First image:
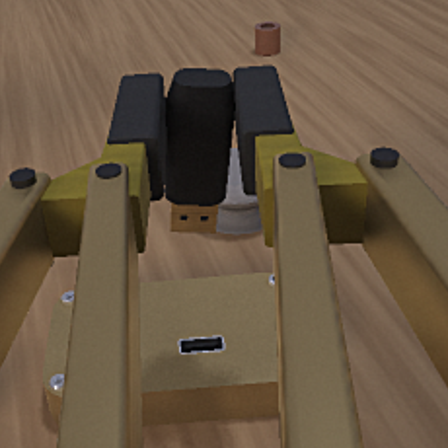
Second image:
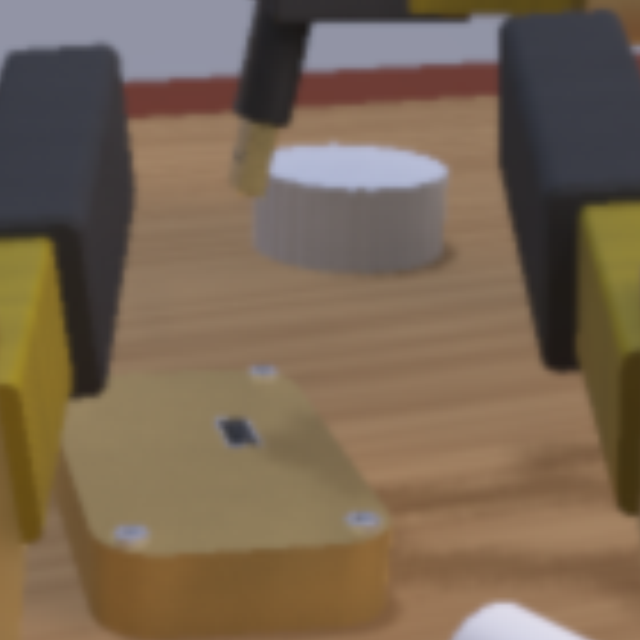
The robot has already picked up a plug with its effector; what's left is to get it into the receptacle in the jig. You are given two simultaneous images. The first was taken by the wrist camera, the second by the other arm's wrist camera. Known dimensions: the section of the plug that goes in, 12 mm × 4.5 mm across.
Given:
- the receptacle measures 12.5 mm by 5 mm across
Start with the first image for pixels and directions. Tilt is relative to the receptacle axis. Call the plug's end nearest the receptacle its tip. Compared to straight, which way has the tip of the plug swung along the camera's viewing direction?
Away from the camera

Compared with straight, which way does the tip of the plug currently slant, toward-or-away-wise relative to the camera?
Away from the camera

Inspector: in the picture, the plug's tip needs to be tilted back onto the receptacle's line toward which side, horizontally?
Right
